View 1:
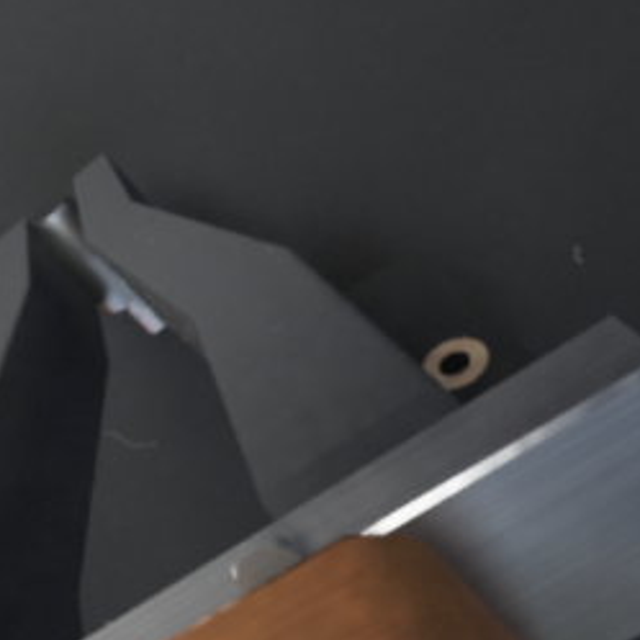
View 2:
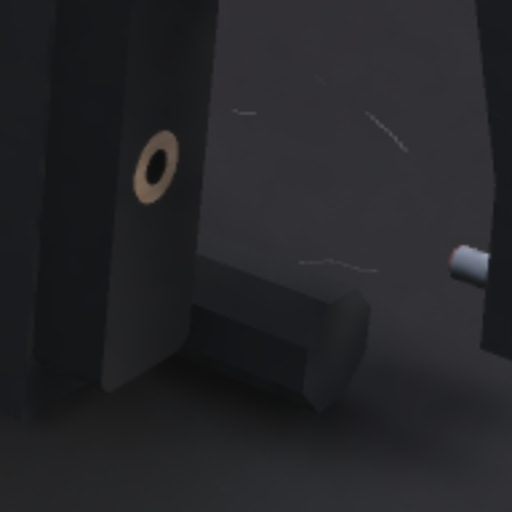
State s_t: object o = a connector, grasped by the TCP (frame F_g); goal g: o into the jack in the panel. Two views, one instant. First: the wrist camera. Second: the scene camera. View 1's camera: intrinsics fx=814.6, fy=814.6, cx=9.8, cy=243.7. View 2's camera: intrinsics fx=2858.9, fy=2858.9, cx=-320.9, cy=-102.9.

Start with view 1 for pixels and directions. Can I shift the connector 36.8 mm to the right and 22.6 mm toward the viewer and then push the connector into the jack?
Yes. It's already straight, so go ahead.
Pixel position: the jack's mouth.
(454, 363)
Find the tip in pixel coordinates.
(160, 325)
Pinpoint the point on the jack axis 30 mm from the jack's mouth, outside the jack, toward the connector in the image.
(365, 252)
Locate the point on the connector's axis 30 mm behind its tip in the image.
(64, 224)
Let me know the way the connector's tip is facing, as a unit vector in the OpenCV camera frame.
[0.67, 0.67, 0.31]
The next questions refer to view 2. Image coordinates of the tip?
(454, 260)
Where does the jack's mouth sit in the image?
(156, 167)
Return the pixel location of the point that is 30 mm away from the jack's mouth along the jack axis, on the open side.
(327, 229)
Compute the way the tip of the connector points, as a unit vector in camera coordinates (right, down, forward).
[-0.73, -0.24, 0.63]
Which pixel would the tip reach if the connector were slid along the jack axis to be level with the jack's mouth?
(280, 198)
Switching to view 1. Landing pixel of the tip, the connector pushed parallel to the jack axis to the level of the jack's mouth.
(250, 418)
